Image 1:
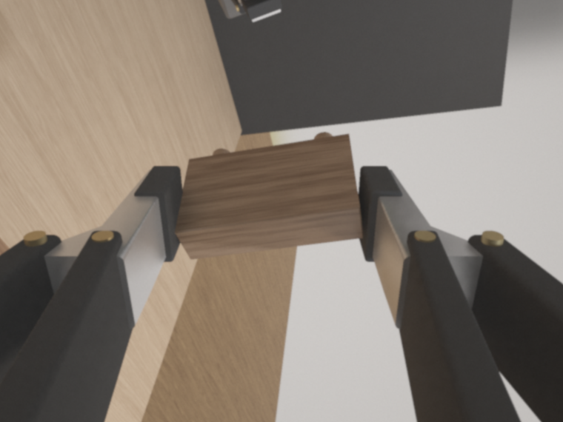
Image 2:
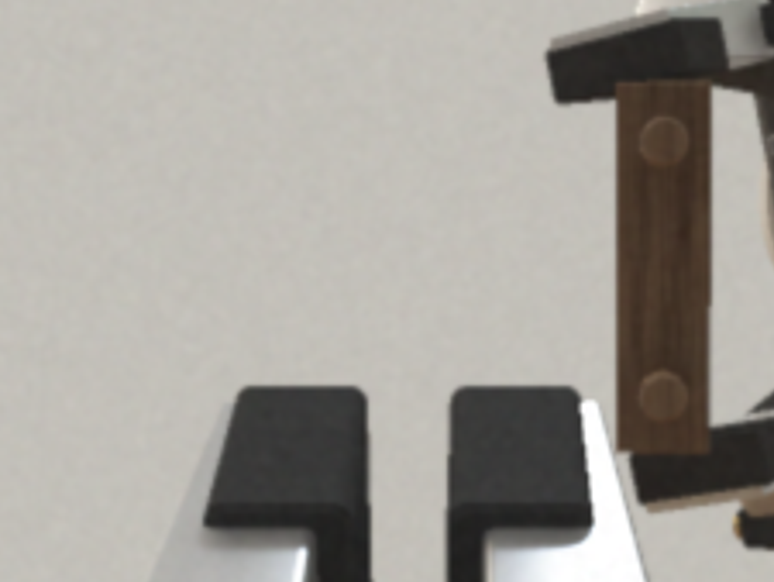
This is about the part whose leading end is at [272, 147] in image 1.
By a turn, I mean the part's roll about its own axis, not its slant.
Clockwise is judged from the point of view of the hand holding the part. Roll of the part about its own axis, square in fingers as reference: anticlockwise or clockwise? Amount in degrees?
12 deg anticlockwise
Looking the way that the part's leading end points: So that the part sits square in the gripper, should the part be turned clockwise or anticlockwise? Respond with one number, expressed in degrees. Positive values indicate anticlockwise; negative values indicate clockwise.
-12
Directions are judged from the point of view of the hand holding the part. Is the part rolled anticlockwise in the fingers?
yes
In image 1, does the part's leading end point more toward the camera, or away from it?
away
